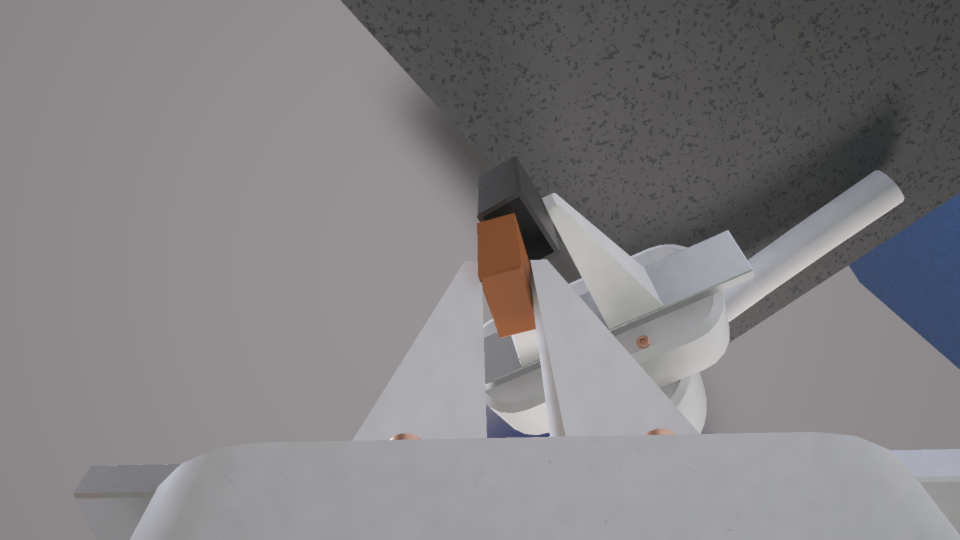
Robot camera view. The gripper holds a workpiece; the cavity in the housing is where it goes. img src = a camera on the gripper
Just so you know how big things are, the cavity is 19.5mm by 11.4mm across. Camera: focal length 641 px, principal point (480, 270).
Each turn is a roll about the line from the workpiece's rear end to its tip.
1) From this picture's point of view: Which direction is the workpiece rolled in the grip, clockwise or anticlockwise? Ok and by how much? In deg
Anticlockwise, 15.8°
